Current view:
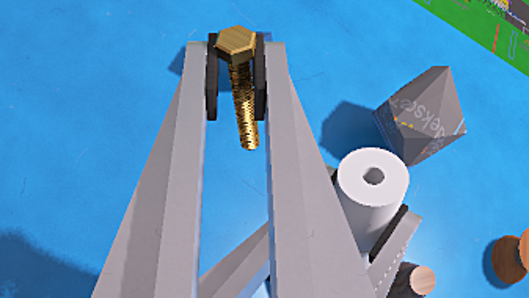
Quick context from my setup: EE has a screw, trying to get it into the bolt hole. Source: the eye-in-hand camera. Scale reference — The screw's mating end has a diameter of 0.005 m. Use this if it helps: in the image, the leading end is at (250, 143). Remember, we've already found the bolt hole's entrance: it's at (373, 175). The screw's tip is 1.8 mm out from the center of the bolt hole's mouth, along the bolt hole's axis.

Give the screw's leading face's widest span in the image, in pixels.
19

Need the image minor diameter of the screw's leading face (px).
15

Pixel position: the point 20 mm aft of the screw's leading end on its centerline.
(243, 93)

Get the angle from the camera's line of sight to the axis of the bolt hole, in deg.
36

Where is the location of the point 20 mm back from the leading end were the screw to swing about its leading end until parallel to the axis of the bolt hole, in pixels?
(250, 89)

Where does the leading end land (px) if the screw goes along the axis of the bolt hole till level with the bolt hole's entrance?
(250, 147)

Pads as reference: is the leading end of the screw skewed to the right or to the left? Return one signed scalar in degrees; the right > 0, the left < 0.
6

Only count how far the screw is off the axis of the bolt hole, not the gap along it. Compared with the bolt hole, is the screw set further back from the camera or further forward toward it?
Further back

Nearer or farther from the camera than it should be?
farther

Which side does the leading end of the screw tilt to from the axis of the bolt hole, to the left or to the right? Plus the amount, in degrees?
4° right

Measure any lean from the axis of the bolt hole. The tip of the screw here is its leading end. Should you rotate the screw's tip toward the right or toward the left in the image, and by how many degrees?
Toward the left, 4°

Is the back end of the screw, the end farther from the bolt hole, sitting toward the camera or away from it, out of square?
Toward the camera

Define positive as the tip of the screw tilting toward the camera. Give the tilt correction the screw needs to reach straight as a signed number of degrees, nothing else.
4

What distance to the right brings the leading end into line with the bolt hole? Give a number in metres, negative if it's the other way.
0.032

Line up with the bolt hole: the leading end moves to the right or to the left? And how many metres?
0.032 m right

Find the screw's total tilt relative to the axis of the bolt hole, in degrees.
6
